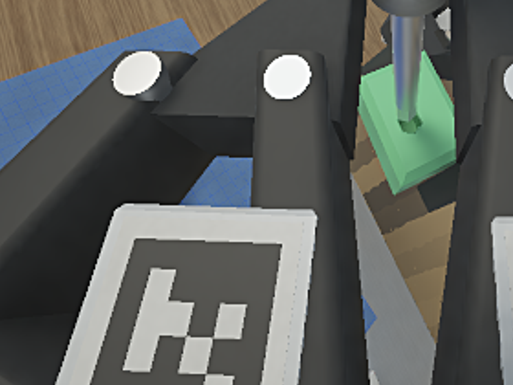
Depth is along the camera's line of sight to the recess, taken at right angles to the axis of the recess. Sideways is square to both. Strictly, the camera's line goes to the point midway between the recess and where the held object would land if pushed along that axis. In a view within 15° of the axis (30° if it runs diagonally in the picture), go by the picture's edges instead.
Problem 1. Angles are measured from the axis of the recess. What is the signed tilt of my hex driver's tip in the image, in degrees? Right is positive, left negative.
7°
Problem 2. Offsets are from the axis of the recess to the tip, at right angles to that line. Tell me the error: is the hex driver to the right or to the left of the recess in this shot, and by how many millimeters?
To the left, 2.2 millimeters
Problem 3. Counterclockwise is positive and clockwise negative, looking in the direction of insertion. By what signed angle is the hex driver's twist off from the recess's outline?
-13°
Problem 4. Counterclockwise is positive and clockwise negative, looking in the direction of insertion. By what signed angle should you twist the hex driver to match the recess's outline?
+13°
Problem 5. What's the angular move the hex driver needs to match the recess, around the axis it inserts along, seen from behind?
13 degrees counterclockwise
